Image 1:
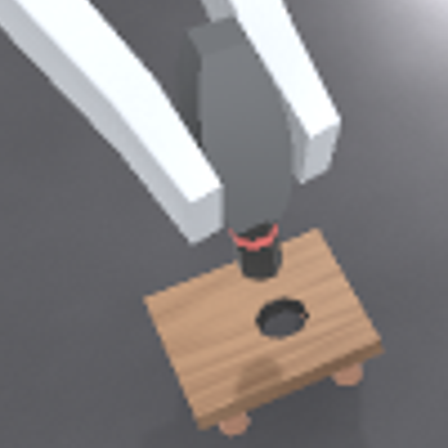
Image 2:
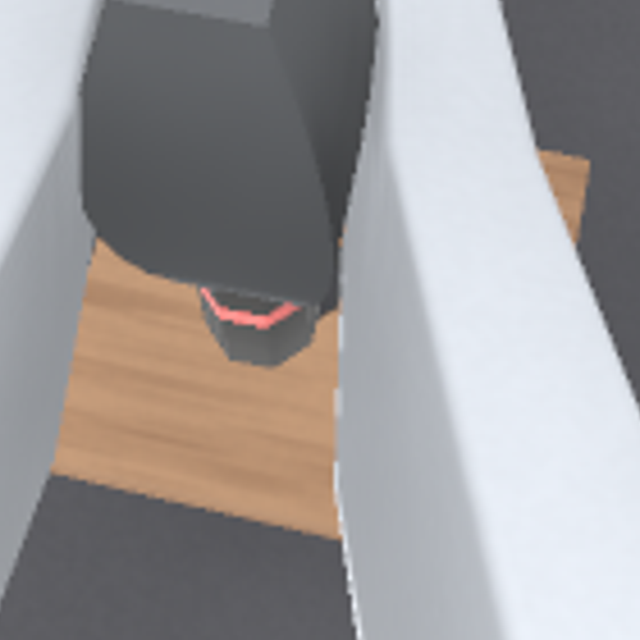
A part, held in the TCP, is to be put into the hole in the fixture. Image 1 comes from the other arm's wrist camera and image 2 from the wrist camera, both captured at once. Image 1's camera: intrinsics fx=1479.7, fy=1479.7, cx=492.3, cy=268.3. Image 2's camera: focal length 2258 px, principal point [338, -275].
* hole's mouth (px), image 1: [281, 317]
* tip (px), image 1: [261, 265]
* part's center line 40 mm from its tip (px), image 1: [226, 80]
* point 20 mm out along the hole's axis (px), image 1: [257, 237]
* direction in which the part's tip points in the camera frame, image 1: [0.01, 0.66, 0.75]
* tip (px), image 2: [263, 313]
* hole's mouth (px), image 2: [281, 269]
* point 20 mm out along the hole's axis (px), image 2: [286, 160]
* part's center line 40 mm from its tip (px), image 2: [218, 31]
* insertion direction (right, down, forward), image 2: [-0.04, 0.53, 0.85]
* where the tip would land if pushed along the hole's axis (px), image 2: [262, 349]
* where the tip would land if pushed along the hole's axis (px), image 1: [269, 295]
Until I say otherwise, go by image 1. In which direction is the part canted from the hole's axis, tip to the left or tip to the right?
left
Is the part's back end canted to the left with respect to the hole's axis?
no
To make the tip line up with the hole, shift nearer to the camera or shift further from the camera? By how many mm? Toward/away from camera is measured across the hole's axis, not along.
nearer, 5.5 mm
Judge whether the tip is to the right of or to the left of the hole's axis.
left
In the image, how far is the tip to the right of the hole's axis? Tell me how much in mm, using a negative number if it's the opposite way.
-0.8
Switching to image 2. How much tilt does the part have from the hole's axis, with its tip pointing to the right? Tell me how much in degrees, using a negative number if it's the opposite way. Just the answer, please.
+3.6
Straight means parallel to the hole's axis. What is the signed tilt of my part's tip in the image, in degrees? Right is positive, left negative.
3.6°
